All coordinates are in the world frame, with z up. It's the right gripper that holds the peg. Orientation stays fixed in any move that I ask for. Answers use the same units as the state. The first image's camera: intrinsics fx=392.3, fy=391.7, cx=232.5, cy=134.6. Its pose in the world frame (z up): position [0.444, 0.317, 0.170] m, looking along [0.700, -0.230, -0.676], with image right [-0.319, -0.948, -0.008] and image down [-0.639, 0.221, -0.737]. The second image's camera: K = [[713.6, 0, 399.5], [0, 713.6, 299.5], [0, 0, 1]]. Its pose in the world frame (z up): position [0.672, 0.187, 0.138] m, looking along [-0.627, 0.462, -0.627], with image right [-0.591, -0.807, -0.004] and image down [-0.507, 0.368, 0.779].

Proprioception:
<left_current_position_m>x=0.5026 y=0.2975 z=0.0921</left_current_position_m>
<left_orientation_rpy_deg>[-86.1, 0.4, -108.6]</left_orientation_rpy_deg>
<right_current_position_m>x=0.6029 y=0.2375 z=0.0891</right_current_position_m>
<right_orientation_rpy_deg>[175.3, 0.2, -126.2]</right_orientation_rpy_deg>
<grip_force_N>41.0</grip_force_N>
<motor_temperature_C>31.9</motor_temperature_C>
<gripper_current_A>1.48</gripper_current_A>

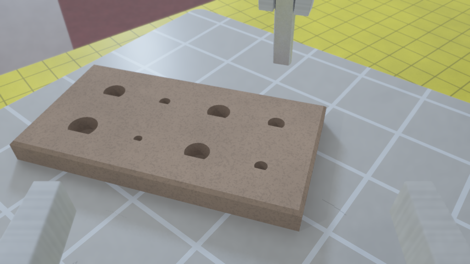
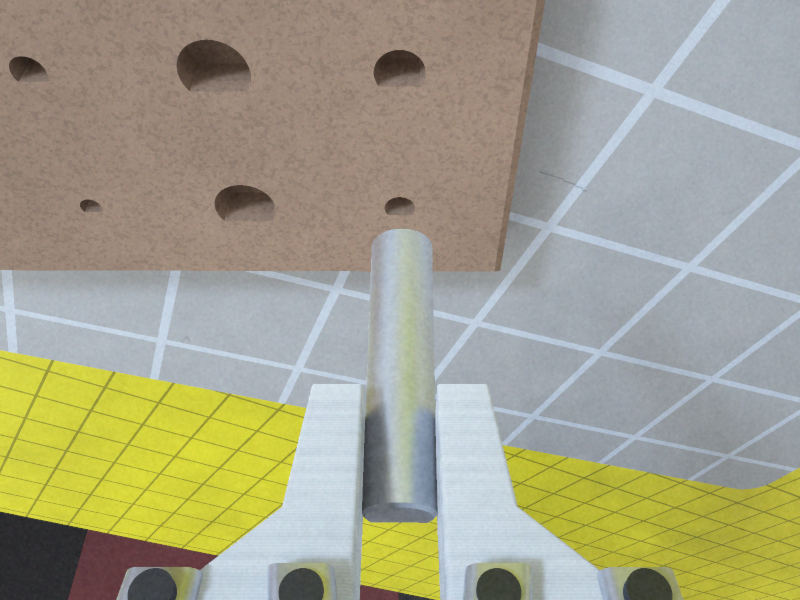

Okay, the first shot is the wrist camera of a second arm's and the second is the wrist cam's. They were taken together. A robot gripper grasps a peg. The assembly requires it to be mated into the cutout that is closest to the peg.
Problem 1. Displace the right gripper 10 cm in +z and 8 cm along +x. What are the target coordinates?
x=0.6829 y=0.2375 z=0.1891
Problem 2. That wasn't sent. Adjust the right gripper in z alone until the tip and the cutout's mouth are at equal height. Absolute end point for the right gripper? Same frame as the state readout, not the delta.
x=0.6029 y=0.2375 z=0.0445
